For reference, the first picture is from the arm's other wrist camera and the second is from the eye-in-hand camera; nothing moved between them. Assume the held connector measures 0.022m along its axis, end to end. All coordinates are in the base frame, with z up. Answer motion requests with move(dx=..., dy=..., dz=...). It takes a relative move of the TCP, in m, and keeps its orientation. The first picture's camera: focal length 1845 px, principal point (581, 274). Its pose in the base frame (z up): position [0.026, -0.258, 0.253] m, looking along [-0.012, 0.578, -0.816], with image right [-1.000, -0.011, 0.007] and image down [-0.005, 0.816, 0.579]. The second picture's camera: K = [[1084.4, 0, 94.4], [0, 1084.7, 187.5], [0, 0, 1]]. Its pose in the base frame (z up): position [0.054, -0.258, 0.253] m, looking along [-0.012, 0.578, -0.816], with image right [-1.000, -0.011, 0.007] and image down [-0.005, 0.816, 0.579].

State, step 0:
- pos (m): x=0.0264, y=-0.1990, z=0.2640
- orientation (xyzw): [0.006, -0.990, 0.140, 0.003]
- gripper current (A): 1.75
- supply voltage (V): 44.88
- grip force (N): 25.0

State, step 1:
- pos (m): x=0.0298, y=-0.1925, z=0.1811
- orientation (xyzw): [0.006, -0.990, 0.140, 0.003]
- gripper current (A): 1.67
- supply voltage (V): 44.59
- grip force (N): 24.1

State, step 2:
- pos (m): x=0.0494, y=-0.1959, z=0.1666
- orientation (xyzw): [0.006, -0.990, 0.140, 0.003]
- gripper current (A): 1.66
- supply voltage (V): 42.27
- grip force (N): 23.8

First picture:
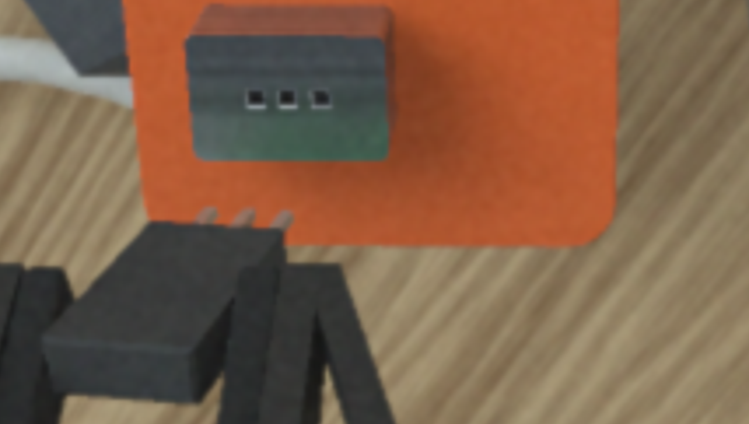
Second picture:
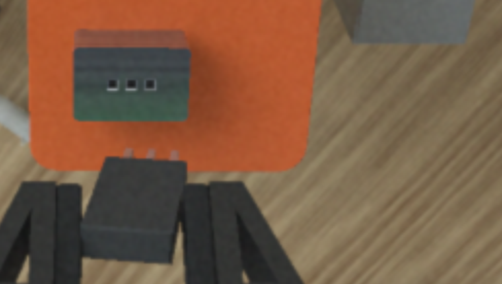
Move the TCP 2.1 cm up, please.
move(dx=0.0000, dy=0.0000, dz=0.0210)

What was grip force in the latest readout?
23.8 N
